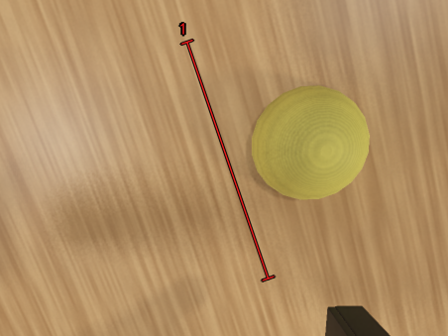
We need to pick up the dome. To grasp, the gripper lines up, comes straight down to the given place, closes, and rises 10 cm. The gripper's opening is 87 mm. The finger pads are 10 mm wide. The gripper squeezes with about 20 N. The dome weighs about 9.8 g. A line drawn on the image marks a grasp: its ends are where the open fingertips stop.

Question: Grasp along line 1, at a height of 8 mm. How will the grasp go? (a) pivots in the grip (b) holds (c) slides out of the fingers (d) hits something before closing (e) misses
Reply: e
